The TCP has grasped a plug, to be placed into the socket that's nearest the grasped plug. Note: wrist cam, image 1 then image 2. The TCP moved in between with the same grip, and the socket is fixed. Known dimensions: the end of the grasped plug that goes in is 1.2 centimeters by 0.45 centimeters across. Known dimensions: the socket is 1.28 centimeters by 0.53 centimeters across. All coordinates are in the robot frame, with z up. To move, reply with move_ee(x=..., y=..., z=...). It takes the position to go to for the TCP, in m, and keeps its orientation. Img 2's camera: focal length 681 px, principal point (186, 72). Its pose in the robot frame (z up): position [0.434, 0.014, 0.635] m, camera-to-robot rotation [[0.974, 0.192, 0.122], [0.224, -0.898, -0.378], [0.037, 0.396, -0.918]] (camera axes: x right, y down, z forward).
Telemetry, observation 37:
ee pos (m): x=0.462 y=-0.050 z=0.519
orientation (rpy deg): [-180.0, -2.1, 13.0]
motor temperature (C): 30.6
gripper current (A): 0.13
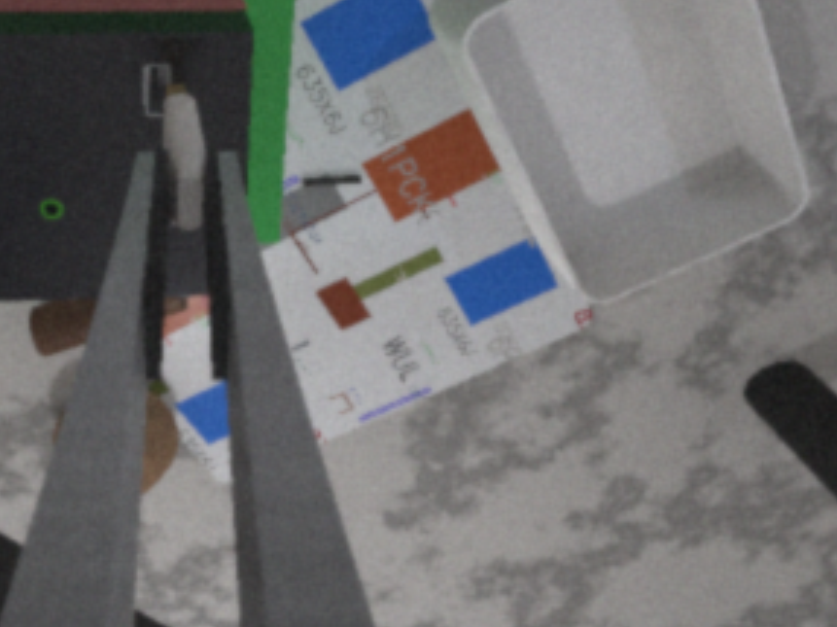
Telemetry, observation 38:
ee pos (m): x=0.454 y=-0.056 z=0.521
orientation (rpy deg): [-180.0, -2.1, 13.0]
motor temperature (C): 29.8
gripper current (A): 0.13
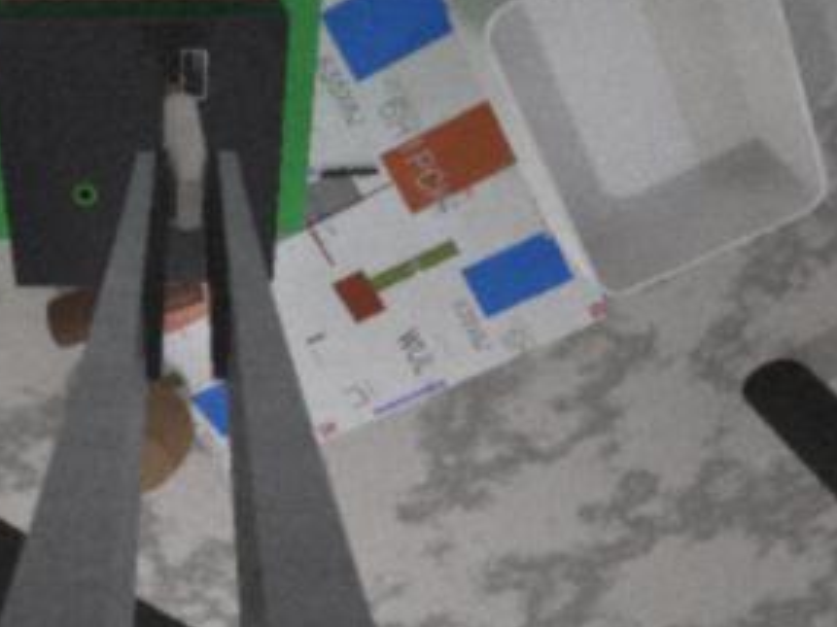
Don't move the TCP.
move_ee(x=0.454, y=-0.056, z=0.521)
